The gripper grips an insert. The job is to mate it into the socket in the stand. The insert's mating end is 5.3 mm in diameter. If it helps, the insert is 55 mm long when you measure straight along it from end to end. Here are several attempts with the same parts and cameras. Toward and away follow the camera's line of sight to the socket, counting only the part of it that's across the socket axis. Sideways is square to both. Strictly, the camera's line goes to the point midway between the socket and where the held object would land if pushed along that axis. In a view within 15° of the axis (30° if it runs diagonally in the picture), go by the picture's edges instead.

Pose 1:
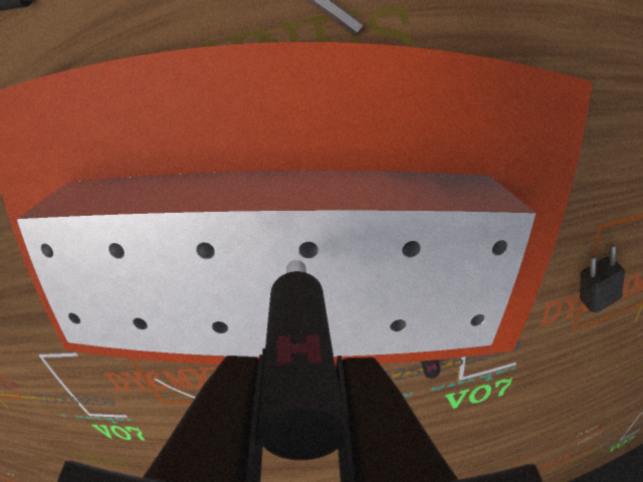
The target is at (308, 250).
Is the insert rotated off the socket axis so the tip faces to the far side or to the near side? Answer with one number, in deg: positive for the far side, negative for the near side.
8
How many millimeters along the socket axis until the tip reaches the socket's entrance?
12.0 mm

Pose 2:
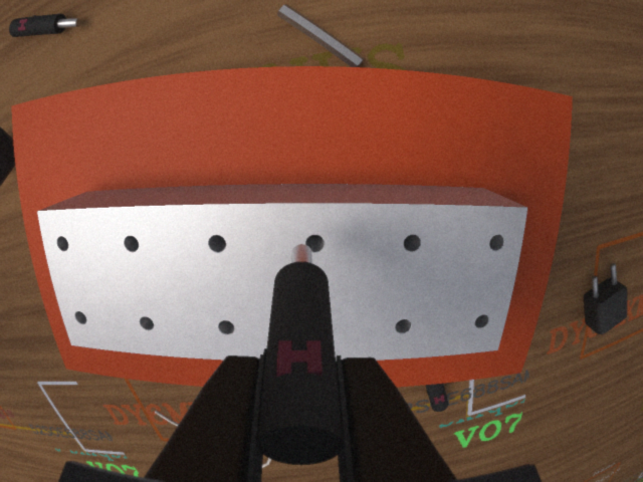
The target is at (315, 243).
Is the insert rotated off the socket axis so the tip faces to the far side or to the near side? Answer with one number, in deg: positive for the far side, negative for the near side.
-11
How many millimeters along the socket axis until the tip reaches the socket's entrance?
19.7 mm

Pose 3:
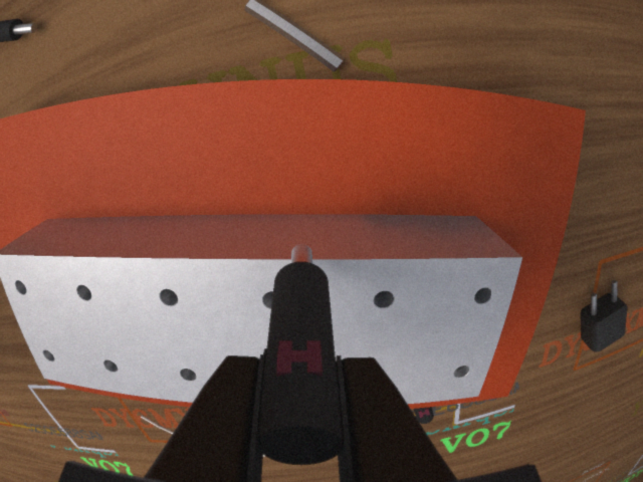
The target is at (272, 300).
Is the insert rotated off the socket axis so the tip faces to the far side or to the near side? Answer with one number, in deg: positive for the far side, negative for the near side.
-5
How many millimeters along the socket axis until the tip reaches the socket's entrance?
0.8 mm

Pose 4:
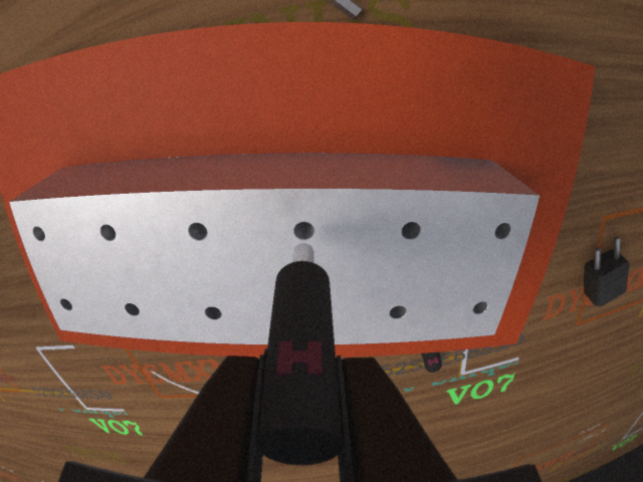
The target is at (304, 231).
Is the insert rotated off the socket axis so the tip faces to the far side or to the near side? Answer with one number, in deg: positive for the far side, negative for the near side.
0
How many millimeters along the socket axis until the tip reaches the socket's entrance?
11.4 mm

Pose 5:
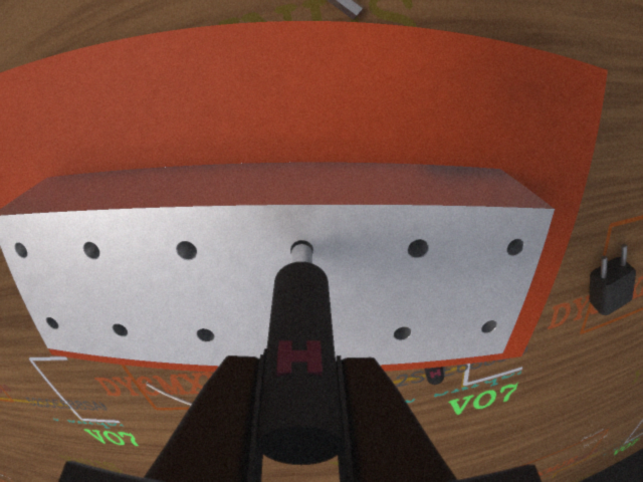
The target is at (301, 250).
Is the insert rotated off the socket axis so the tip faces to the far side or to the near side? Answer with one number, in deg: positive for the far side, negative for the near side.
0
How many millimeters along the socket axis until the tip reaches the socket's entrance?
1.2 mm

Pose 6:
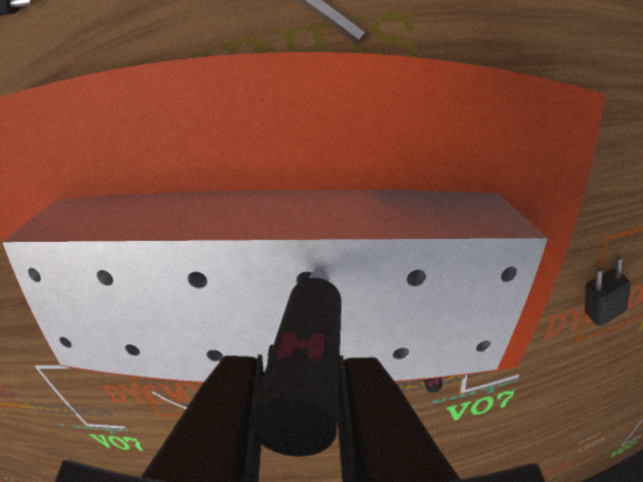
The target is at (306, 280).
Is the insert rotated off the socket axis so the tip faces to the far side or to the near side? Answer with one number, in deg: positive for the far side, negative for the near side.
12
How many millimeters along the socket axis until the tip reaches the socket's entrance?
2.2 mm

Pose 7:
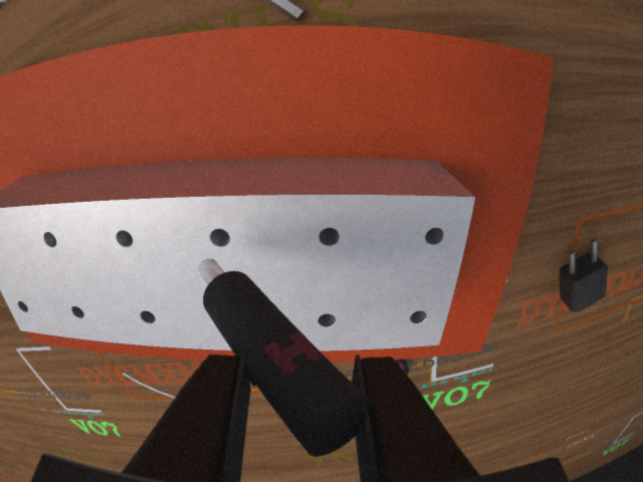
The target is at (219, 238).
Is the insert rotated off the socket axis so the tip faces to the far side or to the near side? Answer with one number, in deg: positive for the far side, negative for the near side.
18
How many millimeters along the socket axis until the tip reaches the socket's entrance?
15.6 mm

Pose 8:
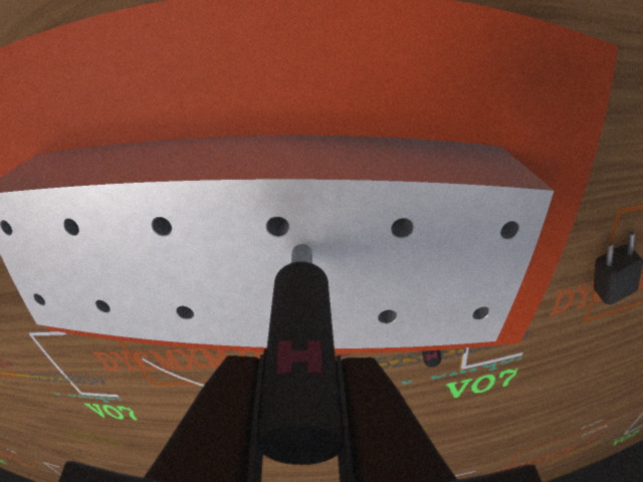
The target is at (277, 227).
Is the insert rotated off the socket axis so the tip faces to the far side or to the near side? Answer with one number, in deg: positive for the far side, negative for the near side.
4
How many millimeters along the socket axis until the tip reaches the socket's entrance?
0.3 mm
